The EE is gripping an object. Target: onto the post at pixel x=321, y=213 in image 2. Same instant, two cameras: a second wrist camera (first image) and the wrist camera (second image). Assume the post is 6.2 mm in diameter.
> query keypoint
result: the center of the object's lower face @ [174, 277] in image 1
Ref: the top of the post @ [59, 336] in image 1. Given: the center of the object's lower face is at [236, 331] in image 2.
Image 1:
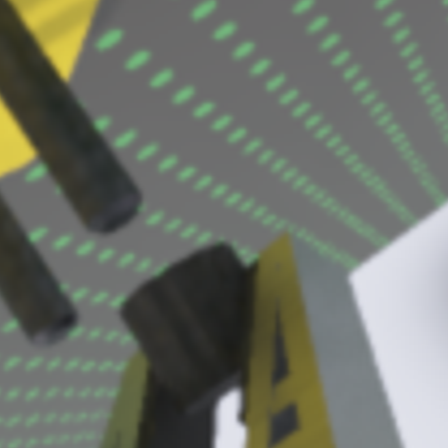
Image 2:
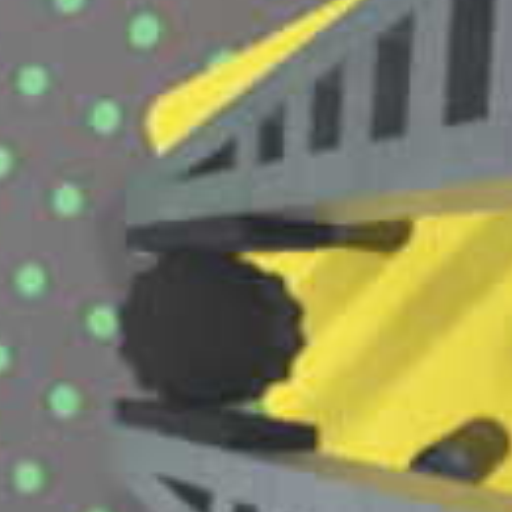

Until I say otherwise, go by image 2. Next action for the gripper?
Swing the object's tail end 3° toward the bottom of the picture, pivoting on its leading end. Move the object 12.0 mm toward the top of the picture and 7.4 mm nearer to the camera. Then slide it straight on.
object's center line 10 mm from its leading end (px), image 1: [221, 354]
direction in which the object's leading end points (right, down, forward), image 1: [-0.53, -0.83, 0.18]
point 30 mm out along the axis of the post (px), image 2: [221, 191]
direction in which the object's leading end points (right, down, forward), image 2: [0.46, 0.03, 0.89]
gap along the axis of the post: 2.0 mm
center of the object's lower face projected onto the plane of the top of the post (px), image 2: [242, 330]
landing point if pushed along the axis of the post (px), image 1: [165, 263]
